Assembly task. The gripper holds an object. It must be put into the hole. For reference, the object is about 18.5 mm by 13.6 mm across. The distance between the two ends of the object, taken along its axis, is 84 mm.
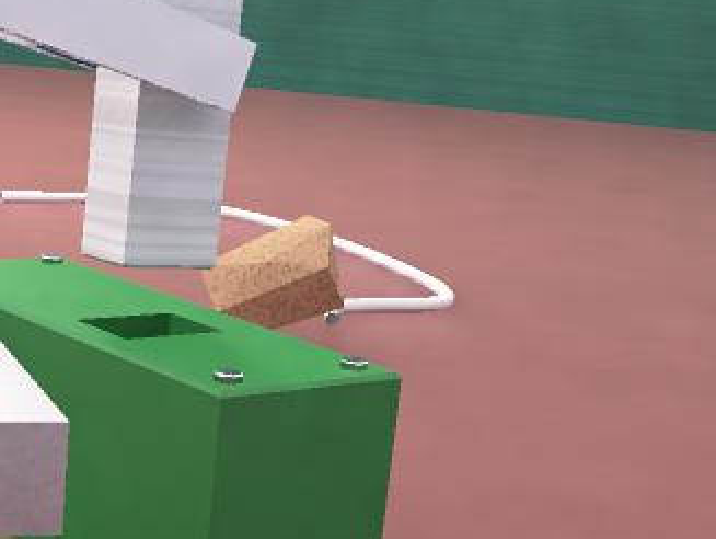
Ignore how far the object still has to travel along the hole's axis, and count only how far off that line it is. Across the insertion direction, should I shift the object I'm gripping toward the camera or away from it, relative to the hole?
I should shift it toward the camera.

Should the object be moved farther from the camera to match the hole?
No

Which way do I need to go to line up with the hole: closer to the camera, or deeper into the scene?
Closer to the camera.

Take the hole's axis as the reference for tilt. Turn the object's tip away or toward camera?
away

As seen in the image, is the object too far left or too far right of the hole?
Too far left
